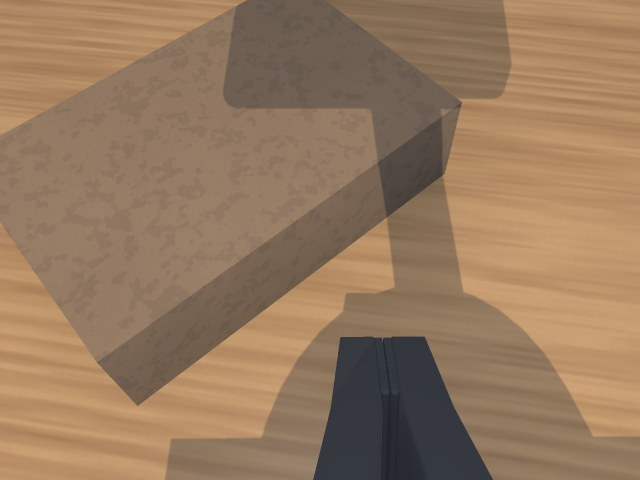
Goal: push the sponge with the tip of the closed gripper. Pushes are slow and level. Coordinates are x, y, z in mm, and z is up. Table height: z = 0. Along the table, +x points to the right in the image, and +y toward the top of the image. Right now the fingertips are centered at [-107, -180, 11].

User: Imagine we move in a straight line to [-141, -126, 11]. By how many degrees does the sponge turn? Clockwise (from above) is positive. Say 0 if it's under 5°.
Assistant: 0

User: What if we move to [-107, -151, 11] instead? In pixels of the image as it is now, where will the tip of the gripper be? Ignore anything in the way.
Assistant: [375, 265]

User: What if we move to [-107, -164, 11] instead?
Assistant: [377, 312]

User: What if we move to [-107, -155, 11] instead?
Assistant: [376, 279]

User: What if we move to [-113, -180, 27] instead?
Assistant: [355, 354]

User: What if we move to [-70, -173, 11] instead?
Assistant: [547, 350]
